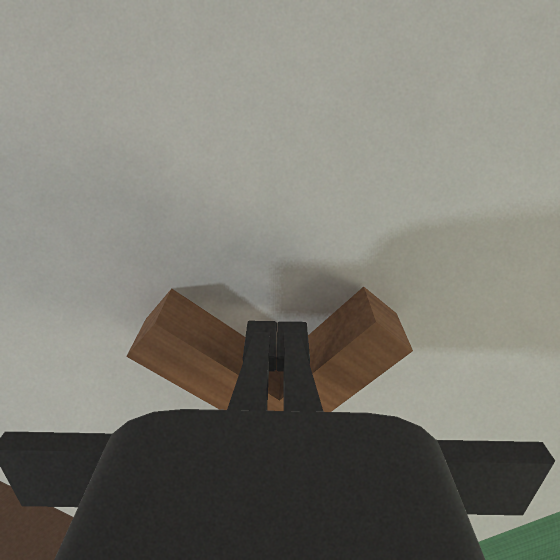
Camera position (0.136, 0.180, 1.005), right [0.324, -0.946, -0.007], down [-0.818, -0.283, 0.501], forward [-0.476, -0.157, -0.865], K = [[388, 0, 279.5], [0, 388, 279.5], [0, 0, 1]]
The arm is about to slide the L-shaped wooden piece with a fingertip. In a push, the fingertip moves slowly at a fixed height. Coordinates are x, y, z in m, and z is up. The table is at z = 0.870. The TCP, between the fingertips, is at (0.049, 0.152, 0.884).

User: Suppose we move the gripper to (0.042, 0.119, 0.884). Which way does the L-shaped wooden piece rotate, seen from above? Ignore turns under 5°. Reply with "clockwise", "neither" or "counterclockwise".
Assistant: clockwise
